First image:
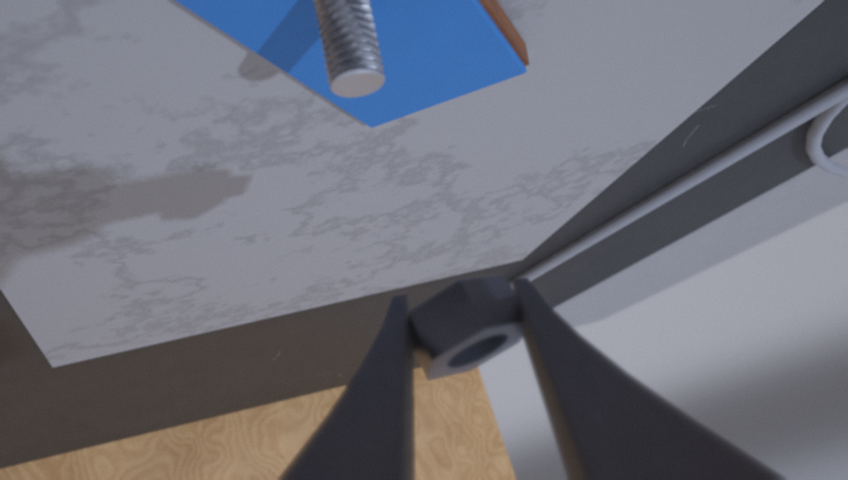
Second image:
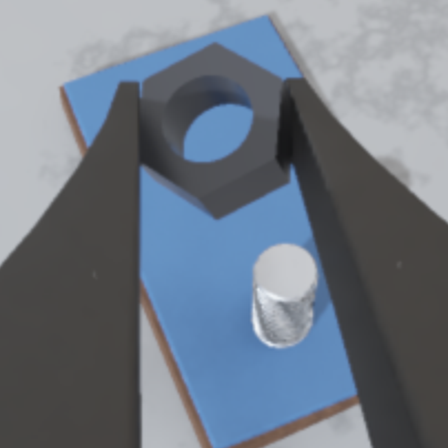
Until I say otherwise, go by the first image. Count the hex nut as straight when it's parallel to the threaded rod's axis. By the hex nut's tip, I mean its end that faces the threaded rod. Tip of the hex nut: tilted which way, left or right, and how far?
13.5° to the left

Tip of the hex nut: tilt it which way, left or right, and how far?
13.5° to the right

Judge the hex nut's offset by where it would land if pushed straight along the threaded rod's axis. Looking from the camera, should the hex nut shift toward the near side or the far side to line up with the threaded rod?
Far side

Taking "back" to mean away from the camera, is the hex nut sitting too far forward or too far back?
too far forward

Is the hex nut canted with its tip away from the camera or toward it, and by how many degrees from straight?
Tip away from the camera, 11.2°

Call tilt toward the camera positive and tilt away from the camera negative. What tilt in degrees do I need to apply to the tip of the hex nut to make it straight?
+11.2°

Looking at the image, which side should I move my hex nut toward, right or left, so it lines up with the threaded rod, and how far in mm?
Left, 8 mm

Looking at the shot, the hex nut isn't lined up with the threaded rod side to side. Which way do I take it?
Left

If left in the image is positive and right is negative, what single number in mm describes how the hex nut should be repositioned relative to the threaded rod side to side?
+8 mm
